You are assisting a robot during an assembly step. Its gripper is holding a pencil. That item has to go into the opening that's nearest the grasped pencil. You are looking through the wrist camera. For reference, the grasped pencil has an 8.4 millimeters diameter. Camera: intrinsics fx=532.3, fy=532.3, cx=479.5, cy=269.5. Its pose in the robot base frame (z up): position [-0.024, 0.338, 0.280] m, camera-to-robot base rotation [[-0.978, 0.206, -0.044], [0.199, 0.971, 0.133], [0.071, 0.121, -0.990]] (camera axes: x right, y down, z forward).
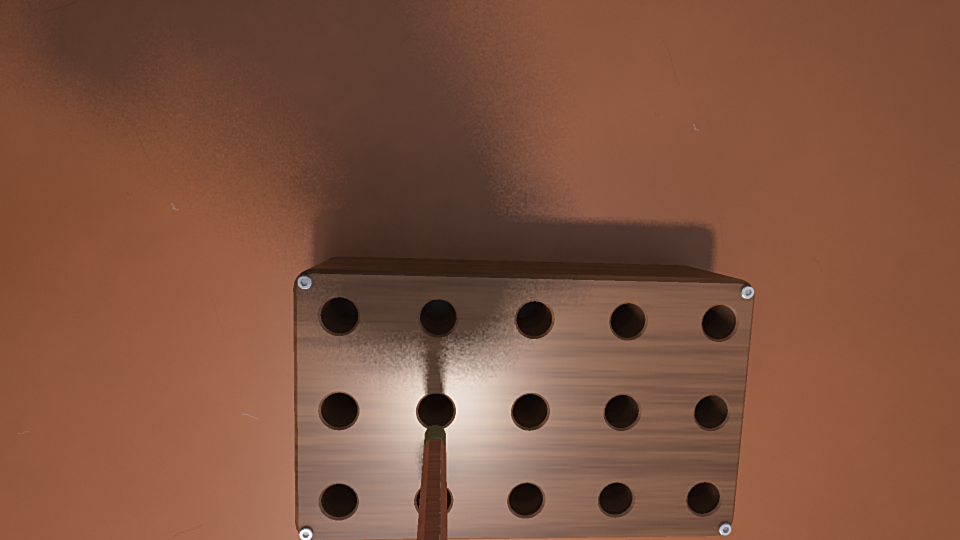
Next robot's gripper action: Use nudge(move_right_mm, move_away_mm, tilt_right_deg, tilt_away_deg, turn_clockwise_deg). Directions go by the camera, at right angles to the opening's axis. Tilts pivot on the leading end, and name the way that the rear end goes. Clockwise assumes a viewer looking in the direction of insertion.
nudge(0.0, 0.1, 0, 0, 0)
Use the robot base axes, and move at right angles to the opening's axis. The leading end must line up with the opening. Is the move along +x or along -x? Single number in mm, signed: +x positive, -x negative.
0.0
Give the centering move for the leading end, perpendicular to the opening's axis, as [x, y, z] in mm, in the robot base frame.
[0.0, 0.1, 0.0]
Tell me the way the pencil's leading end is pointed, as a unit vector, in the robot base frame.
[0.00, 0.00, -1.00]
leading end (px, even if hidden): (435, 434)
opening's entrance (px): (435, 411)
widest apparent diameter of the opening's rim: 36 px
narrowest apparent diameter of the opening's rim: 34 px
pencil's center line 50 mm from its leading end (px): (433, 504)
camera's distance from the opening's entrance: 24.2 cm
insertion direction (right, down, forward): [-0.07, -0.12, 0.99]
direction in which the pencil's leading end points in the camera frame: [-0.07, -0.12, 0.99]
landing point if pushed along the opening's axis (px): (435, 411)
